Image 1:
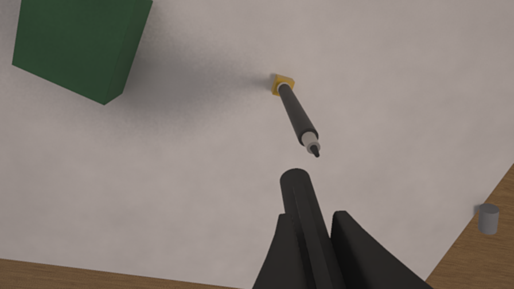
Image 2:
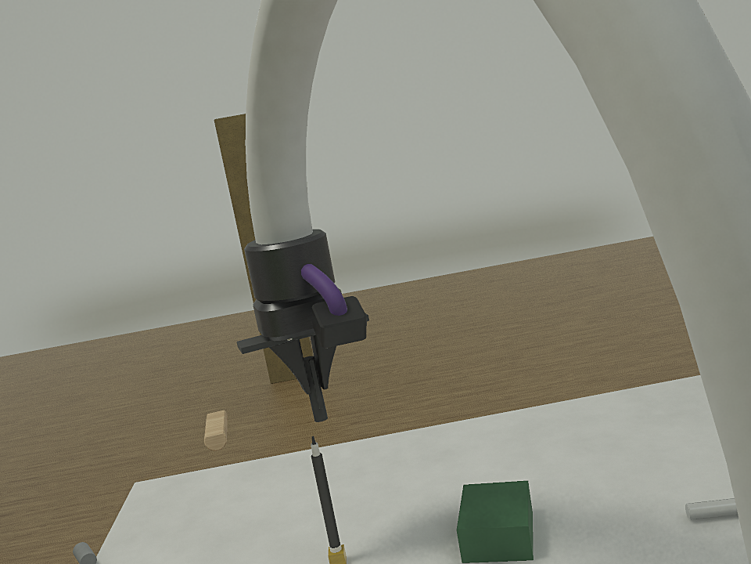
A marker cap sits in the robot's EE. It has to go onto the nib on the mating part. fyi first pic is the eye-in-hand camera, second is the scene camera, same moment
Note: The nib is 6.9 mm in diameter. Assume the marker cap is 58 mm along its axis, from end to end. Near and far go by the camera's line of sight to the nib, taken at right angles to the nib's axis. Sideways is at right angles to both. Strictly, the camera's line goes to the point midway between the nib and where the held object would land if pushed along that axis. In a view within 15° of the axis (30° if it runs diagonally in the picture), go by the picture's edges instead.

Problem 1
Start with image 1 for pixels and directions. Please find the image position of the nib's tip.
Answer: (317, 155)
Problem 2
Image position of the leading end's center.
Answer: (294, 179)
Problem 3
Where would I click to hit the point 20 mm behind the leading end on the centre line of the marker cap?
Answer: (304, 218)
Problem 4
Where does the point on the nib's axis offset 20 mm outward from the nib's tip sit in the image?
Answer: (330, 181)
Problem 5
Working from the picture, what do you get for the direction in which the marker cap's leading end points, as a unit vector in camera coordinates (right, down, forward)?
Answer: [-0.04, -0.53, 0.85]
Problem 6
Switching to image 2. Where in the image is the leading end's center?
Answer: (321, 419)
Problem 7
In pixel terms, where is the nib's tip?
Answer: (312, 436)
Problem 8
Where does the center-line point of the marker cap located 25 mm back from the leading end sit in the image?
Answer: (315, 393)
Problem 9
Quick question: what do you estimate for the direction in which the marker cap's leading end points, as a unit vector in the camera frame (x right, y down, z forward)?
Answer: [0.20, 0.97, 0.12]
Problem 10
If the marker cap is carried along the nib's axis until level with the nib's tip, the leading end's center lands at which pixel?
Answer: (323, 431)
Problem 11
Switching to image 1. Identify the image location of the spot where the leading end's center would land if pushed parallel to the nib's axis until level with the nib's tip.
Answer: (290, 165)
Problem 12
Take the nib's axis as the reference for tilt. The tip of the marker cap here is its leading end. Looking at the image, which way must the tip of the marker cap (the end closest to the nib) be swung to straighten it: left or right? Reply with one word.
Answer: left
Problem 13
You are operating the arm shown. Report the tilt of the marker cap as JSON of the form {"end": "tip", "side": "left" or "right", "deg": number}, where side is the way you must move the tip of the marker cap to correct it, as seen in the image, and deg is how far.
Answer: {"end": "tip", "side": "left", "deg": 2}
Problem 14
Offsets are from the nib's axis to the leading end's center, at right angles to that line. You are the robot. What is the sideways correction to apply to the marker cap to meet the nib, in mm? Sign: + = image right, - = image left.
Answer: +12.2 mm
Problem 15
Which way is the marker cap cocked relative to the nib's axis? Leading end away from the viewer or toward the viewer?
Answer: toward
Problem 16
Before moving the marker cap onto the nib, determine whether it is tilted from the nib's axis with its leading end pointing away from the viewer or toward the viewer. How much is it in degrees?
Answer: 6° toward
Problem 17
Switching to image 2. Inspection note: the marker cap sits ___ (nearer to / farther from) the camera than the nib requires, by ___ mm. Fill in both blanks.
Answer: Farther from, 6.4 mm
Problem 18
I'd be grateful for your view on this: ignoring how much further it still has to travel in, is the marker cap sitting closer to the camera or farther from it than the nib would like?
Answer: farther
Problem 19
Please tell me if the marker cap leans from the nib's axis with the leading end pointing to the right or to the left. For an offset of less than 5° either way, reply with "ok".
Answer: ok
